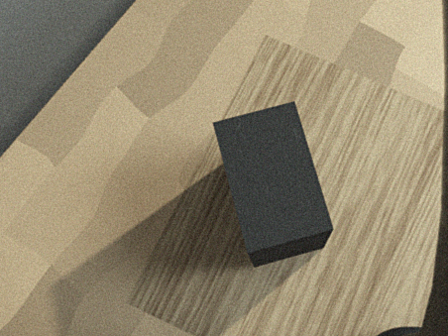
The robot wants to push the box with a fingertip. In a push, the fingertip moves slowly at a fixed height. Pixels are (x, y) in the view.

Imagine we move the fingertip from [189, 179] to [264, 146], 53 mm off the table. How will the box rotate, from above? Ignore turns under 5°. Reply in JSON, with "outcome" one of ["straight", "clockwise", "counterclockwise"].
{"outcome": "clockwise"}
